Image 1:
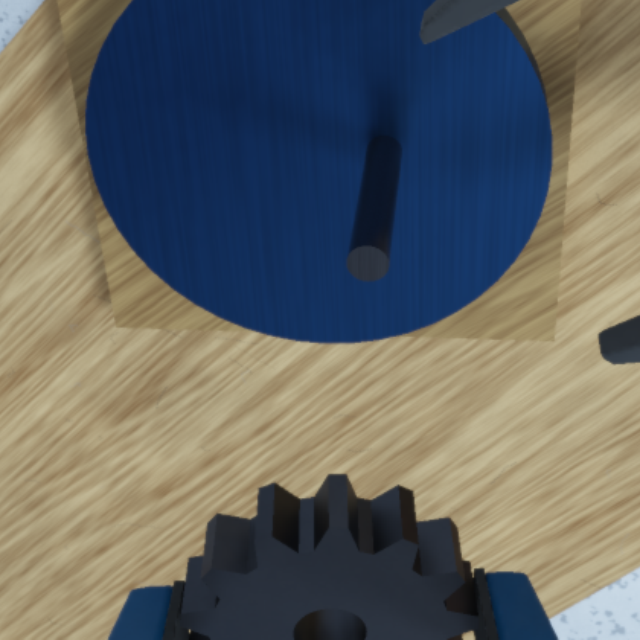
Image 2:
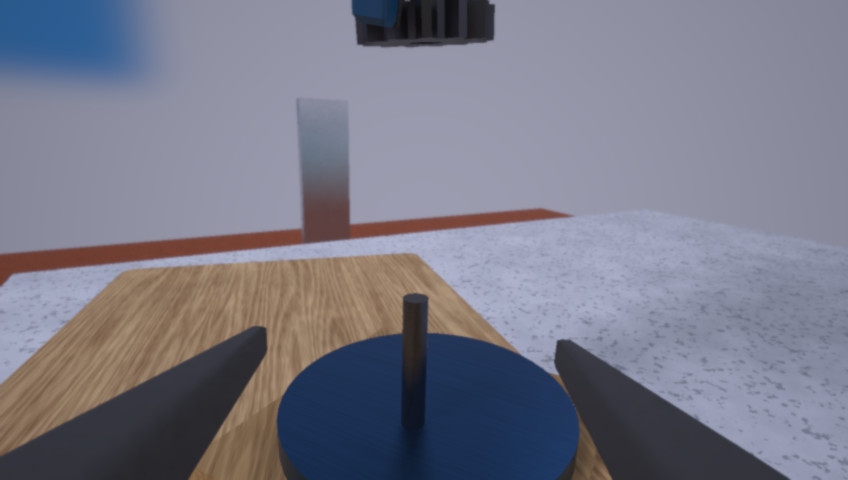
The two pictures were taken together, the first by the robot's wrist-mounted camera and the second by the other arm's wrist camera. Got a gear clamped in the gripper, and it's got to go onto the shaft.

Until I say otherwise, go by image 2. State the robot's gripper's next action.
Tilt the gear's tail end 3° right and 6° farther from the camera, pivoting on its leading end. Shift the gear 1.2 mm left and 2.5 mm farther from the camera. Then guide it straight on.
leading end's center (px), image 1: (329,577)
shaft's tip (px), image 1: (367,263)
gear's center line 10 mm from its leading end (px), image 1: (330,633)
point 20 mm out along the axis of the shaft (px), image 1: (359,317)
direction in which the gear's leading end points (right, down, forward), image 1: [-0.05, -0.50, 0.86]
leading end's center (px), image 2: (425,43)
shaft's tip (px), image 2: (415,297)
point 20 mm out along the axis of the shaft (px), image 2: (417,246)
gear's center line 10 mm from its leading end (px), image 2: (424,8)
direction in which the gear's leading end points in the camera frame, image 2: [0.03, 0.94, 0.35]
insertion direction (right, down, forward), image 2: [-0.03, 0.97, 0.24]
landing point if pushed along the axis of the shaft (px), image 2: (418,300)
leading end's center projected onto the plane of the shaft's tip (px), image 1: (374,255)

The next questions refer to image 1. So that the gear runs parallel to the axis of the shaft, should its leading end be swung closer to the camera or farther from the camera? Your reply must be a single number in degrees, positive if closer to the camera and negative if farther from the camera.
1

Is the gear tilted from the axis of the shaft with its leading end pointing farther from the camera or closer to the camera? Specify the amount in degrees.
farther, 1°
